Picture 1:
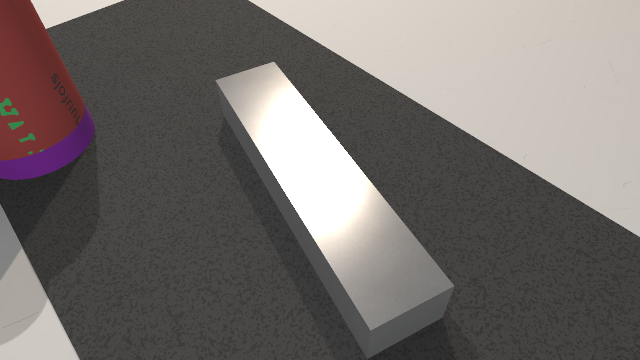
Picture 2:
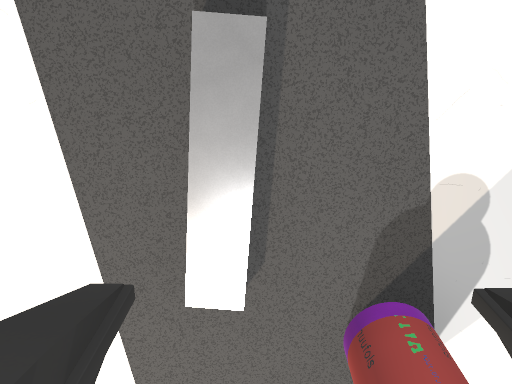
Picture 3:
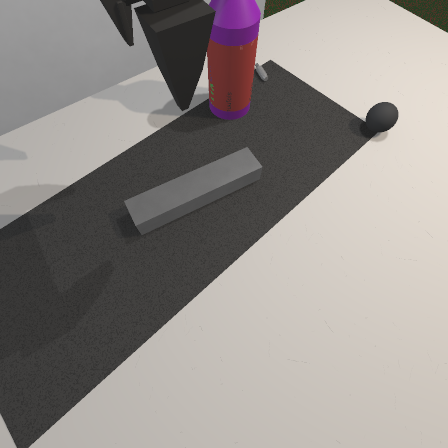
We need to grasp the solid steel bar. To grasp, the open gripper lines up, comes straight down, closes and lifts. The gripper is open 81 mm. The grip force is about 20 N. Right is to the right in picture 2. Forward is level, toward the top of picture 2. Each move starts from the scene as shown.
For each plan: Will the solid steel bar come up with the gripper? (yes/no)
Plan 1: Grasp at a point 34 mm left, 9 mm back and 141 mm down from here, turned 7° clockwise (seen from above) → yes
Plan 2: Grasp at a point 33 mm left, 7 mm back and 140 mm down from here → yes
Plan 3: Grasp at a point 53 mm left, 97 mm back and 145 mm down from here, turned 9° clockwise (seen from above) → no
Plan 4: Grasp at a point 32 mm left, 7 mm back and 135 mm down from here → yes
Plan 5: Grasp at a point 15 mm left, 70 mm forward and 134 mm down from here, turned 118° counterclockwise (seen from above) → no
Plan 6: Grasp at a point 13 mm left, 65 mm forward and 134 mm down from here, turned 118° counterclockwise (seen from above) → no
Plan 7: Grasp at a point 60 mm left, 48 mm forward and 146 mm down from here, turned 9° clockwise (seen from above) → no
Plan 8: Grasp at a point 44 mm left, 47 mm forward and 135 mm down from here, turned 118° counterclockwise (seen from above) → no
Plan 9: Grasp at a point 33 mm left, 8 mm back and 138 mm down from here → yes
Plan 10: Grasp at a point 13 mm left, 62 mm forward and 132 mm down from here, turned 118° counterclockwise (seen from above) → no
